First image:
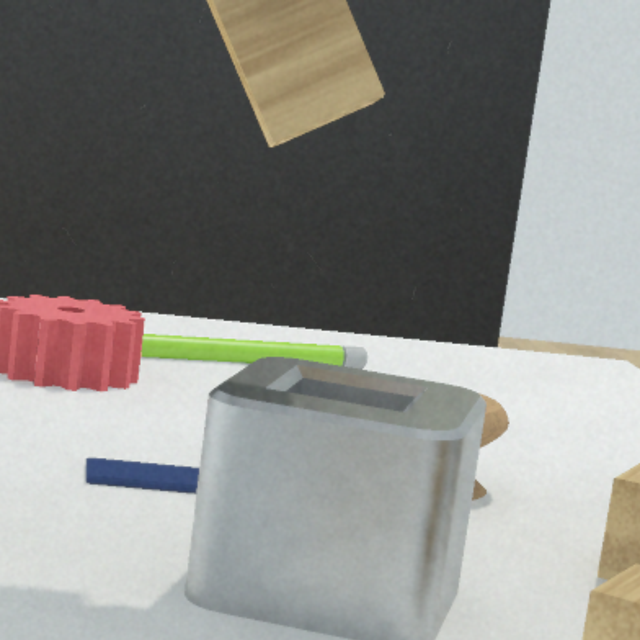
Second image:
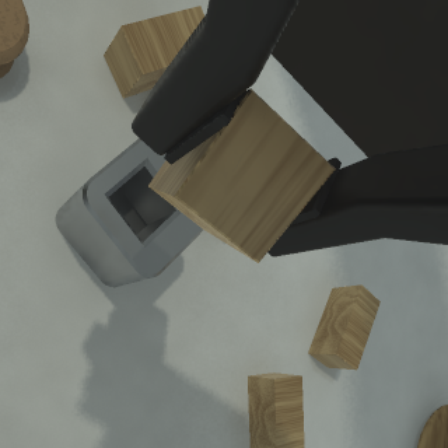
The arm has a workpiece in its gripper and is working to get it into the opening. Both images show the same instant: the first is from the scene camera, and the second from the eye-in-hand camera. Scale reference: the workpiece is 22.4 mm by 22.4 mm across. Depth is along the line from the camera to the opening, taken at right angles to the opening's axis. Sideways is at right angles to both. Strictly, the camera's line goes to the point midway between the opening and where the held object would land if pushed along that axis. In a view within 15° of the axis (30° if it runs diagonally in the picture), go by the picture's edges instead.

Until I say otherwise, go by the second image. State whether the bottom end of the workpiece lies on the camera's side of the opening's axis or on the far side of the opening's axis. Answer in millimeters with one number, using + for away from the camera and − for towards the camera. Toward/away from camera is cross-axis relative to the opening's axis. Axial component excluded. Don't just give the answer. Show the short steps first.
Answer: The second image: tip at [198, 177], opening at [146, 202]
The first image: tip at [325, 122], opening at [349, 387]
Let g be the gap along the axis, d the offset away from the second image's camera, and s the offset downward in the second image
s ≈ 1.9 mm
In the second image it looks 17.6 mm out along the axis: 0.54 g + 0.84 d - 0.01 s = 17.6
In the first image it looks 49.3 mm out along the axis: 0.98 g - 0.07 d - 0.19 s = 49.3
Solving: g = 49.9 mm, d = -11.1 mm
Final answer: -11.1
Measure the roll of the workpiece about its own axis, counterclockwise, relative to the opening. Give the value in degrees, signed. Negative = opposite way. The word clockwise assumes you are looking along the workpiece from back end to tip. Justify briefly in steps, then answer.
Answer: Across its tip, its midline runs from [176, 208] to [221, 145]
Matched to the opening, that would run from [169, 200] to [228, 153]
So it's rolled about 17° counterclockwise
Final answer: +17
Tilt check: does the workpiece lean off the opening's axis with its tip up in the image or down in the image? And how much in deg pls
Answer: Up, 7°
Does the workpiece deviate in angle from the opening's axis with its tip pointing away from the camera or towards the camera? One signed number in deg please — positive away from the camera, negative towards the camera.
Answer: +30
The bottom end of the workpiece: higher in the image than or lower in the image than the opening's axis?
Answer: Lower
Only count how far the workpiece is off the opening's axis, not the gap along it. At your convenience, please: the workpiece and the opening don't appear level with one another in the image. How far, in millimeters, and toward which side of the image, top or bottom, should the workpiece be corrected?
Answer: Toward the top, 1.9 mm
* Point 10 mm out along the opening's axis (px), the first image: [355, 337]
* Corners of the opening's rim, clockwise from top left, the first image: [277, 388], [304, 368], [417, 387], [397, 408]
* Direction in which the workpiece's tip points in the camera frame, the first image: [0.40, 0.91, 0.10]
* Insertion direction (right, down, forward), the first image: [-0.12, 0.97, 0.21]
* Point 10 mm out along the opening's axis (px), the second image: [157, 195]
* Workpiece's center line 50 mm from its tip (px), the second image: [251, 182]
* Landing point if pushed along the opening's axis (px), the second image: [128, 218]
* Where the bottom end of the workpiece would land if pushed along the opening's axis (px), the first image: [292, 378]
